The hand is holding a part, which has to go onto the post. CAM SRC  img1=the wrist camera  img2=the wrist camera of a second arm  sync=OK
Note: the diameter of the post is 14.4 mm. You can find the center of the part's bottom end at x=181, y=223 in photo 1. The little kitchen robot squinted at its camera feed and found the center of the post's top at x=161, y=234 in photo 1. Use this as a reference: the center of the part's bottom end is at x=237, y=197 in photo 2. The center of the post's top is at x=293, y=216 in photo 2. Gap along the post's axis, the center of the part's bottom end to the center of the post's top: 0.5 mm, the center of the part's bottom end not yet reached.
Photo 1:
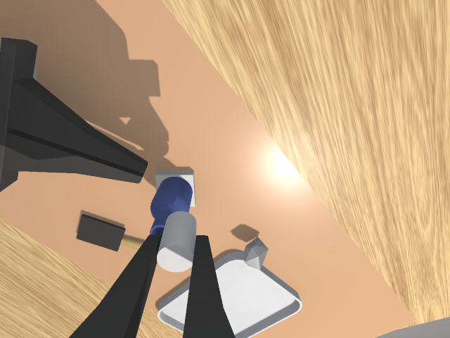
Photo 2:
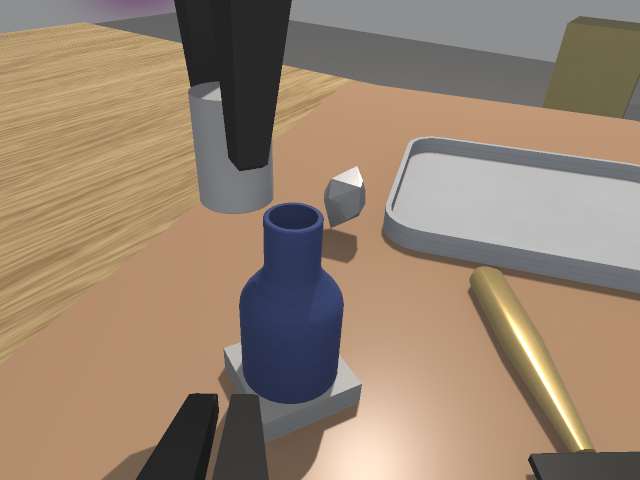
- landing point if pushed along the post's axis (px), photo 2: x=237, y=199
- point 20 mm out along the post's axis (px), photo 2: x=295, y=135
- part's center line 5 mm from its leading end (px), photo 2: x=236, y=179
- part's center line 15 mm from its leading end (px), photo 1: x=178, y=242
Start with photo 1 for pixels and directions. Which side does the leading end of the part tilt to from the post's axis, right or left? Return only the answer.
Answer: left
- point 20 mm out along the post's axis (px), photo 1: x=152, y=261
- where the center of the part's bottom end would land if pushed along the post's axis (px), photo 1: x=181, y=222
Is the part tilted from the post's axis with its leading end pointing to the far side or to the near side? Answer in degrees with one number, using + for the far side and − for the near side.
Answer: +0.9
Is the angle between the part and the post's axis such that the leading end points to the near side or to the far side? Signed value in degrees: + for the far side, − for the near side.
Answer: +0.9
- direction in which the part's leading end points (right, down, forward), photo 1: [-0.04, -0.44, 0.90]
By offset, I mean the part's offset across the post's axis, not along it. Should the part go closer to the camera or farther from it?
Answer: Farther
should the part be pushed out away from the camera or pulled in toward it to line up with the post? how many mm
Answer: pushed out away from the camera, 12.7 mm
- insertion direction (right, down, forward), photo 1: [0.01, -0.44, 0.90]
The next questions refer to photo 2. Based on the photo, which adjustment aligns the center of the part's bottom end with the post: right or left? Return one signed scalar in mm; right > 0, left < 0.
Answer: +13.5
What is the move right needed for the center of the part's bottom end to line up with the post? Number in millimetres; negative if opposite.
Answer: +13.5
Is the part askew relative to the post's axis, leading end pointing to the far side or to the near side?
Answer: near side
